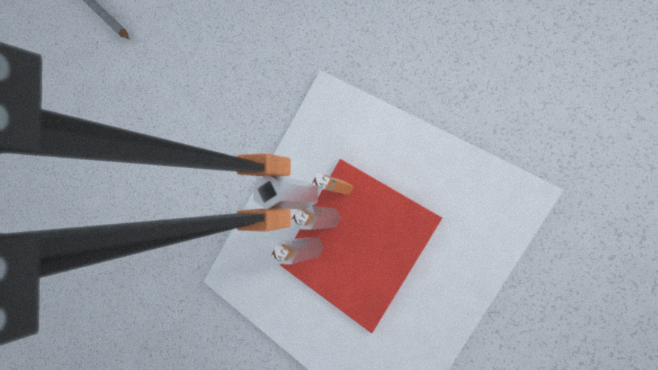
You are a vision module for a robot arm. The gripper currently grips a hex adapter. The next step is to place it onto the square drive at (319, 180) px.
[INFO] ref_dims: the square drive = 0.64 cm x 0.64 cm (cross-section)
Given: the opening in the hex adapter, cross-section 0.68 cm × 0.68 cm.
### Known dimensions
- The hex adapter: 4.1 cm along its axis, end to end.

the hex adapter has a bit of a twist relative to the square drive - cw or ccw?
cw
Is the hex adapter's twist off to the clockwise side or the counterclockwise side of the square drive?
clockwise
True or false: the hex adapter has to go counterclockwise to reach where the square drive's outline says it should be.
True.
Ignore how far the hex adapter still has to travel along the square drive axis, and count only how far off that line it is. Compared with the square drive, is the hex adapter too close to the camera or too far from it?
Too far
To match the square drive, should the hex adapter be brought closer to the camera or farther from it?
Closer
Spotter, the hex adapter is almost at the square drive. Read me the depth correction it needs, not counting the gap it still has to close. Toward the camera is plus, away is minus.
+5.1 mm
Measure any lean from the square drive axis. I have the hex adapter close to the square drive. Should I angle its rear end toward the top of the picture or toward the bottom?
Top
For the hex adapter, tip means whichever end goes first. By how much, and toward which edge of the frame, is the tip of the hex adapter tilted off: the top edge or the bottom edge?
2° toward the top edge
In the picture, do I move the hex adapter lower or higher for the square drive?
Move it higher in the picture.
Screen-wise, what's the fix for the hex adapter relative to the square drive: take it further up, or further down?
Take it further up on the screen.
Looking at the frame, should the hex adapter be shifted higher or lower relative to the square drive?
Higher
